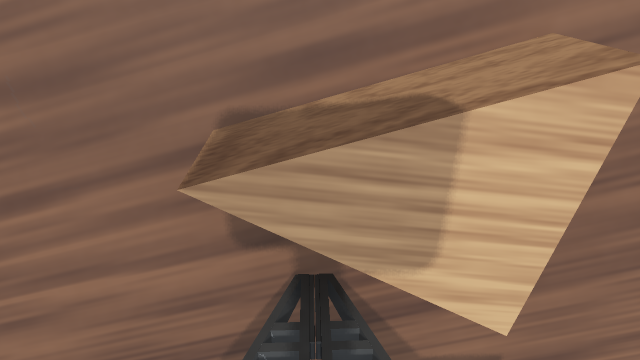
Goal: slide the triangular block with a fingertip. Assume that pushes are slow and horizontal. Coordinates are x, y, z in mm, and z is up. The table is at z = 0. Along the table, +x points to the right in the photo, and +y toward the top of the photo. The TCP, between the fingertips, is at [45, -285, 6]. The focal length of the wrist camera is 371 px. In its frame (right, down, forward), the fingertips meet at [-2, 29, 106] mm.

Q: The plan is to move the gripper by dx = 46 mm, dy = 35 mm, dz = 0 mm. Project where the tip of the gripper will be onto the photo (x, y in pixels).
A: [502, 170]

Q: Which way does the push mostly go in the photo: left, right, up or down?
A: right

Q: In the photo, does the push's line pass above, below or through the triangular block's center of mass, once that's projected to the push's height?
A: Below it

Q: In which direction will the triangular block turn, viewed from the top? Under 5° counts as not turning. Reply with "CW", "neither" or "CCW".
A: CCW

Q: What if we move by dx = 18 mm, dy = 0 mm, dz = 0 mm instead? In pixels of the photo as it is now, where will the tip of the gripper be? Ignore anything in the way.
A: [376, 280]
